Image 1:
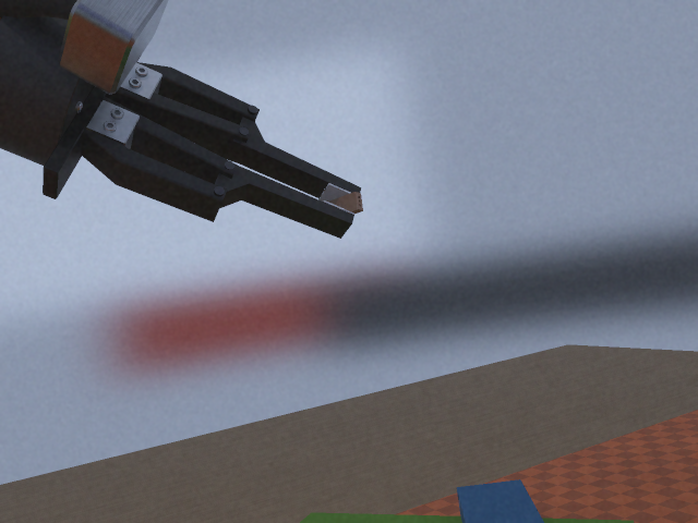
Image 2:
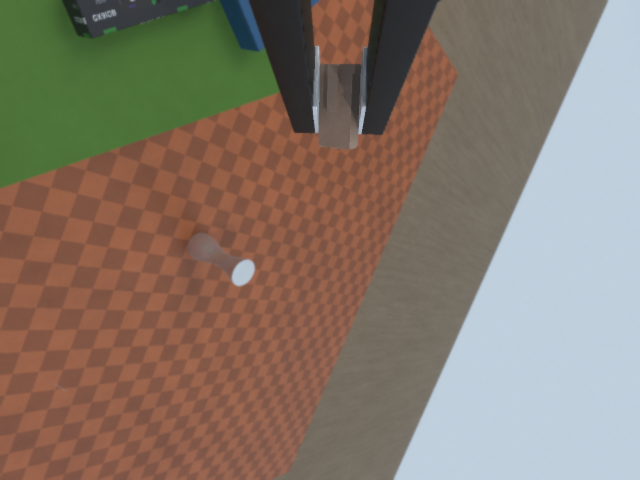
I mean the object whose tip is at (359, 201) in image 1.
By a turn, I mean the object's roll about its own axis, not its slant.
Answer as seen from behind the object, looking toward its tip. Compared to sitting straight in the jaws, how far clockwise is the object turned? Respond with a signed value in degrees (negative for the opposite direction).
28.6
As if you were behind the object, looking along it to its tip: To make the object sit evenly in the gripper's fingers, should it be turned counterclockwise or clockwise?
Counterclockwise
